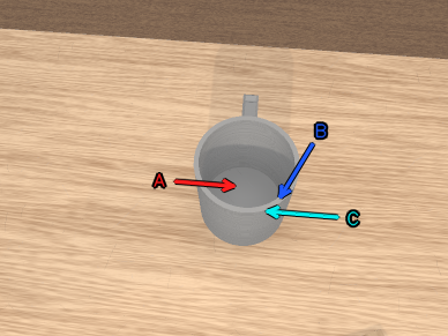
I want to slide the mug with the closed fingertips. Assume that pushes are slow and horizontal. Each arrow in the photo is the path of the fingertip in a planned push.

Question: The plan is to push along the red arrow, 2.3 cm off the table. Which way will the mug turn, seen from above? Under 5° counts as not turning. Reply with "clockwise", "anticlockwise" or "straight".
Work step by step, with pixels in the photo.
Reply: The push goes from (175, 181) to (233, 186).
In the photo, it goes mostly right.
The center of mass is at (244, 180). Projected to the push's height, it's at (243, 187).
The push's line passes through the center of mass.
Pushing right, through the center of mass, slides it with almost no turn.
Answer: straight
